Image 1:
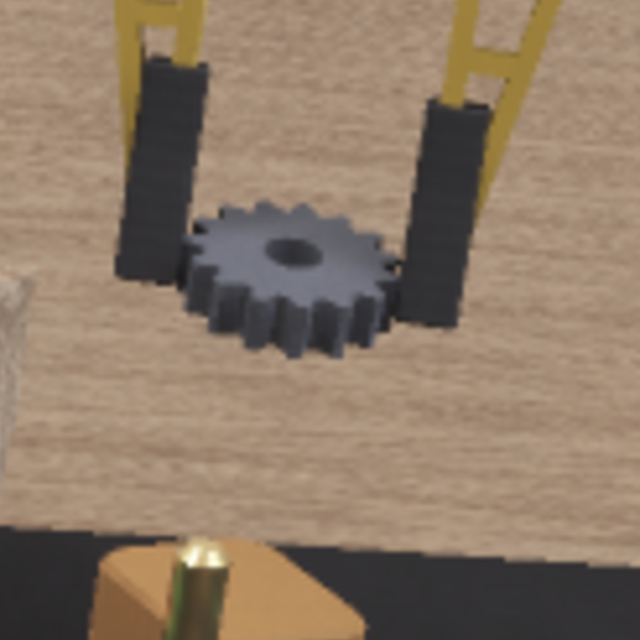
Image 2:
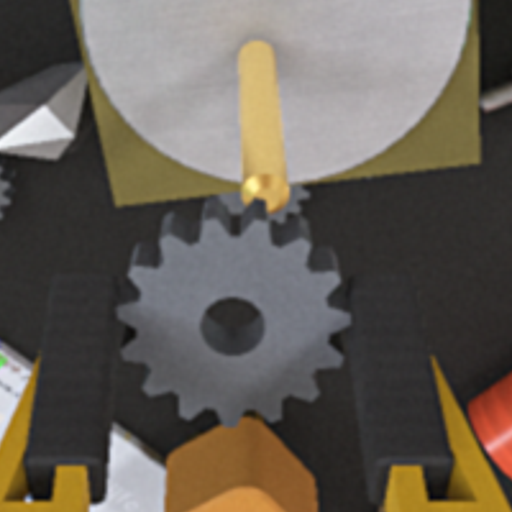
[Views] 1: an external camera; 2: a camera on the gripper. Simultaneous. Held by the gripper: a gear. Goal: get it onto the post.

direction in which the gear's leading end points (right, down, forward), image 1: [-0.12, 0.86, 0.50]
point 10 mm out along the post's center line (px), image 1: [215, 475]
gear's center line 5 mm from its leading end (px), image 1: [290, 269]
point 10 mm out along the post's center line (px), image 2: [267, 233]
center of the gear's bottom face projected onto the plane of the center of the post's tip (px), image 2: [231, 157]
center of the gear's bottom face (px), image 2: [233, 299]
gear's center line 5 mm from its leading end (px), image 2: [232, 317]
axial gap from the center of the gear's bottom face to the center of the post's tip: 37.6 mm
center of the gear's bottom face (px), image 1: [284, 303]
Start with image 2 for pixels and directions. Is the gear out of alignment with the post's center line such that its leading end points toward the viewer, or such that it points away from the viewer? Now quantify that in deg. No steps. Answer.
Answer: away, 10°
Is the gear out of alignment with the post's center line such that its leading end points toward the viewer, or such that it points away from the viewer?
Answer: away
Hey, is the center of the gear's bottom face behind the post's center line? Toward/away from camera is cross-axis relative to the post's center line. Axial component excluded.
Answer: no
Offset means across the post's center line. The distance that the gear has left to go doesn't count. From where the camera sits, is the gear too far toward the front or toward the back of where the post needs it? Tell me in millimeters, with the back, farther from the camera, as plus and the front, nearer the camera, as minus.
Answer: -7.8 mm
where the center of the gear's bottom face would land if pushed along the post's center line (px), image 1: [240, 573]
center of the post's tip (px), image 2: [265, 199]
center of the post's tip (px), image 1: [204, 544]
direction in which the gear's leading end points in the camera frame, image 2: [0.03, -0.37, 0.93]
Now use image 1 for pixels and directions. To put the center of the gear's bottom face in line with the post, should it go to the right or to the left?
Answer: left
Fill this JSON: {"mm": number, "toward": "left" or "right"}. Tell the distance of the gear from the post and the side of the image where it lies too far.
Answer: {"mm": 5.2, "toward": "right"}
